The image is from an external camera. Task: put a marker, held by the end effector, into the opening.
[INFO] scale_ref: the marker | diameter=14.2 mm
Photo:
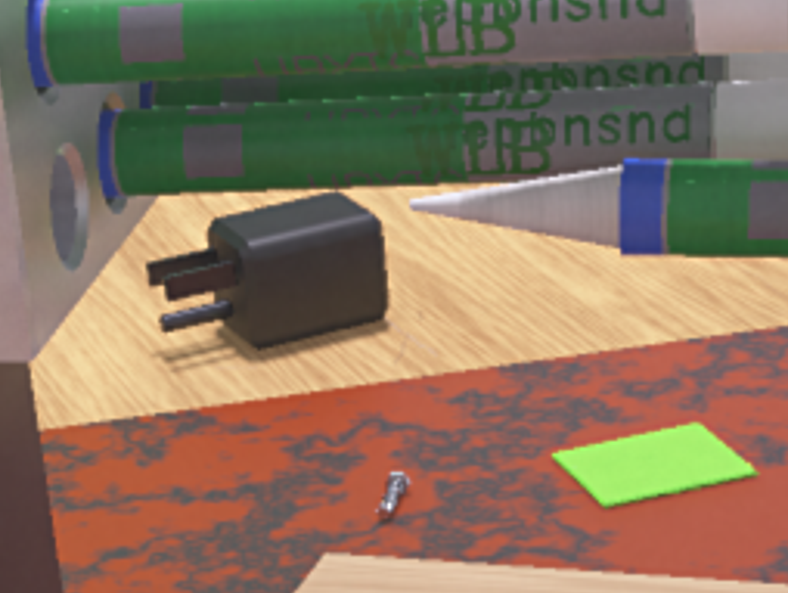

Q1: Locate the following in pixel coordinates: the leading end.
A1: (409, 205)
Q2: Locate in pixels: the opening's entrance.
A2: (70, 207)
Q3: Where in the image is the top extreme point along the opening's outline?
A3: (68, 152)
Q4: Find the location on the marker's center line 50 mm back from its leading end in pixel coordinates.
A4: (749, 208)
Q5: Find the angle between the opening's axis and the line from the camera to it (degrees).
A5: 72°
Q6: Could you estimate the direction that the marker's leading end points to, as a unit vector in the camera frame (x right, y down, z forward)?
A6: [-0.96, -0.04, 0.27]
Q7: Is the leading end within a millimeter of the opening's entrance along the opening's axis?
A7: No
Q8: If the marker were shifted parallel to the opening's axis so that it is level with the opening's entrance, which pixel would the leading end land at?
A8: (71, 216)
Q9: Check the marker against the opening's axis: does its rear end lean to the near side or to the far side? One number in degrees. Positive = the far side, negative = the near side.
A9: 1
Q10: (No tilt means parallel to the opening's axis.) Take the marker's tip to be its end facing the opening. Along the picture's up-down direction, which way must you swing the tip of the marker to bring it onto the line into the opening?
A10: Downward
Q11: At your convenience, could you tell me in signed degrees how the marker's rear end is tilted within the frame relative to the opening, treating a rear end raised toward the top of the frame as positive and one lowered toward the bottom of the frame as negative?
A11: -3°
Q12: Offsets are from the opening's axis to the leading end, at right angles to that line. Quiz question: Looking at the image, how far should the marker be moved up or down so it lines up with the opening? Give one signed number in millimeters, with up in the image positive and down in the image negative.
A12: +1 mm
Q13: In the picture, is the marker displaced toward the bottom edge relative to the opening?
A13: Yes
